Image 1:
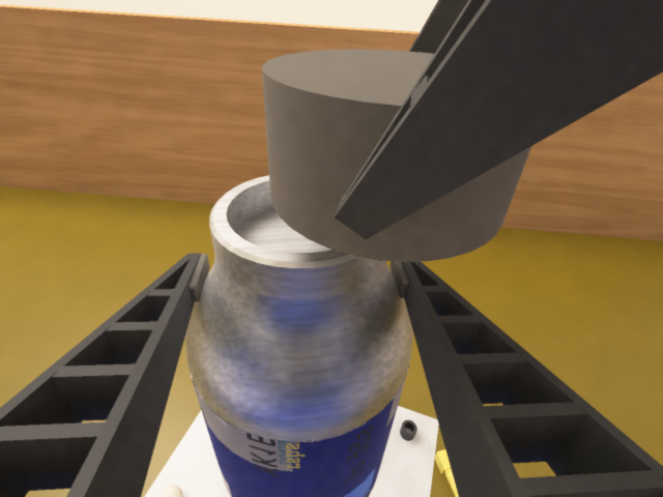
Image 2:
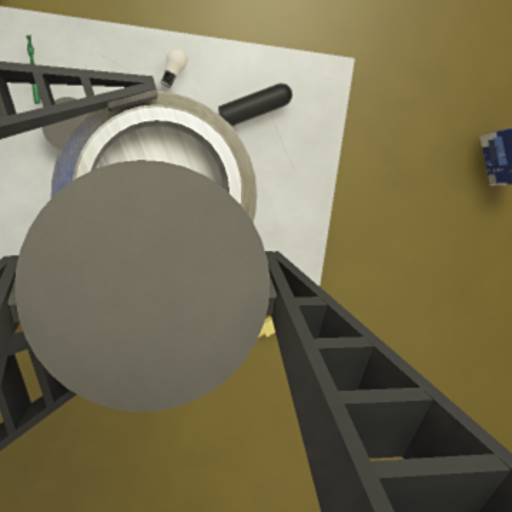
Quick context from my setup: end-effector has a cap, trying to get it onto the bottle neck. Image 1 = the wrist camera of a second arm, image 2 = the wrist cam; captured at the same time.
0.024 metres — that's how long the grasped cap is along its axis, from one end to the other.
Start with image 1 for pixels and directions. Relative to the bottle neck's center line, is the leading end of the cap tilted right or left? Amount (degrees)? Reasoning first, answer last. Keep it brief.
Leading end at [384, 193]
20 mm back along its center line: [398, 92]
If it were straight, that would be at [399, 93]
The difference has a component of 0.9 px left
At about 5.62 px/mm, that's 0.9 / 5.62 = 0.2 mm
Its tail end leans asin(0.2 / 20) = 1° that way, so its leading end points right
Answer: right, 1°

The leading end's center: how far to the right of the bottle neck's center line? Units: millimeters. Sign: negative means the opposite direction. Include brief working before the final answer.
Leading end at [384, 193], bottle neck at [301, 208]
Gap along the axis ≈ 9.0 mm
Pushed straight on, it lands at [378, 229]
Its miss has a component of 78.3 px right
Scale that way ≈ 4.27 px/mm
Offset = 78.3 / 4.27 = 18.3 mm
Answer: +18.3

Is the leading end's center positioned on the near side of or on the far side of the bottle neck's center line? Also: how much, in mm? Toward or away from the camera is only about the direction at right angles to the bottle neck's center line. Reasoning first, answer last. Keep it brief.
Leading end at [384, 193], bottle neck at [301, 208]
Gap along the axis ≈ 9.0 mm
Pushed straight on, it lands at [378, 229]
Its miss has a component of 15.0 px to the near side
Scale that way ≈ 2.24 px/mm
Offset = 15.0 / 2.24 = 6.7 mm
Answer: near side, 6.7 mm
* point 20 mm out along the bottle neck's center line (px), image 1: [301, 125]
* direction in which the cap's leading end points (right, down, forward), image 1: [-0.04, 0.81, 0.59]
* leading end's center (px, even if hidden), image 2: [145, 273]
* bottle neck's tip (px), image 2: [159, 192]
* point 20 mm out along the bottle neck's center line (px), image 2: [162, 188]
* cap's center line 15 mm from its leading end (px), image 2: [145, 282]
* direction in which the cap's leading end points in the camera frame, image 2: [-0.09, -0.08, 0.99]
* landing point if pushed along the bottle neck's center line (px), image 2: [145, 268]

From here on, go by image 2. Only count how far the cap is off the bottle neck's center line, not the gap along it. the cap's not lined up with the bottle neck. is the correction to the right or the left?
to the right

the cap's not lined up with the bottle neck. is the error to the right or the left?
to the left
